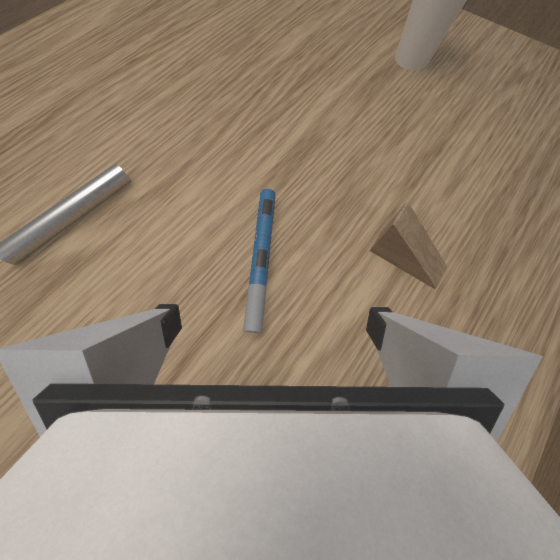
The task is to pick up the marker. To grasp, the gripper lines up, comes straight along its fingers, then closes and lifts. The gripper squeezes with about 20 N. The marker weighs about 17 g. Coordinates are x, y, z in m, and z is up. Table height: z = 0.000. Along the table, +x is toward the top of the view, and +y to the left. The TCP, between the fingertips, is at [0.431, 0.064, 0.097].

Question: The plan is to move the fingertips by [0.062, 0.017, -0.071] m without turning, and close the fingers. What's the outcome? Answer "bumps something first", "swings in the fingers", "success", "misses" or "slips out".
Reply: misses

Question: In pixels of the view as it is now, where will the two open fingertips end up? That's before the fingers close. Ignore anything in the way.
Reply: [201, 257] and [308, 259]

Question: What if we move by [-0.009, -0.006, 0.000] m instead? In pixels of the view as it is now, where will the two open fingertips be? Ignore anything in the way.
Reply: [191, 334] and [382, 337]

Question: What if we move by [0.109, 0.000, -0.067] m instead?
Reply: [225, 207] and [326, 209]
